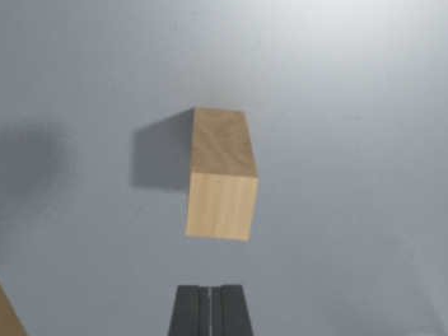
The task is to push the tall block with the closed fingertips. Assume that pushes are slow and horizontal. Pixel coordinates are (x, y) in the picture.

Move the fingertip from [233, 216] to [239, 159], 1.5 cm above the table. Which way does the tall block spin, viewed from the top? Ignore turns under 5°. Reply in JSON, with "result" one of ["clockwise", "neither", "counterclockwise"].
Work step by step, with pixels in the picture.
In the picture, it goes mostly up.
The center of mass is at [218, 166]. Projected to the push's height, it's at [217, 144].
The push's line passes right of the center of mass.
Pushing up, right of the center of mass, turns it counterclockwise.
Answer: {"result": "counterclockwise"}
